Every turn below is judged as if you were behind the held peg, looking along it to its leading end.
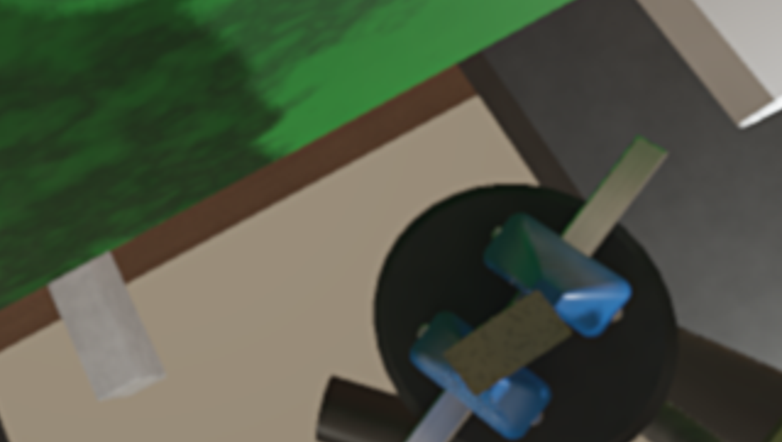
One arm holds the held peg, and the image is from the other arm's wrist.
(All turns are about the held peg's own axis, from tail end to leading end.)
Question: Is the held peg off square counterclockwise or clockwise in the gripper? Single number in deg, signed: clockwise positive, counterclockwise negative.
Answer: -17
